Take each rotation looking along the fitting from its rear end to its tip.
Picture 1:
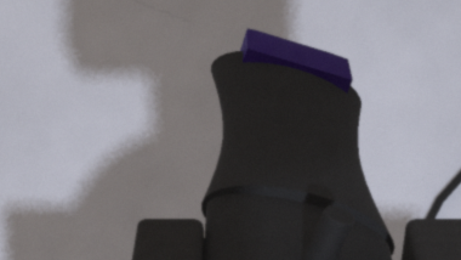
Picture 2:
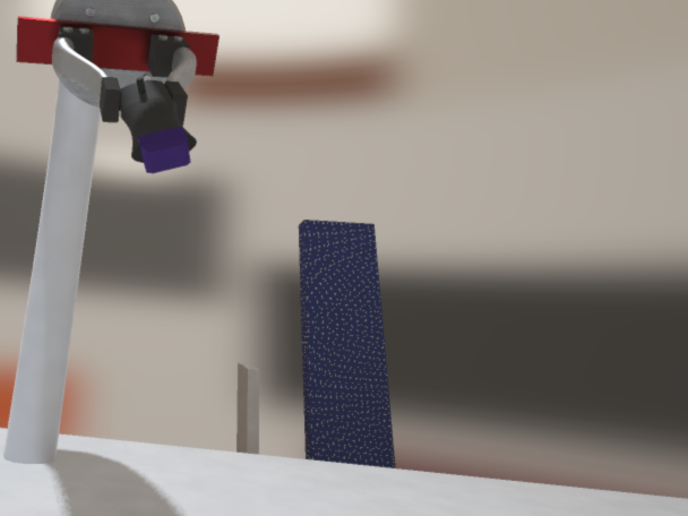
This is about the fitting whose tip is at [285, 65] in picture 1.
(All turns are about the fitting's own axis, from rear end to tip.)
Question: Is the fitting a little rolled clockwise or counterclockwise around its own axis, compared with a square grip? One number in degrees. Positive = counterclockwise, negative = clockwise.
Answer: -17
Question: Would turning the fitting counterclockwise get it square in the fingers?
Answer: Yes
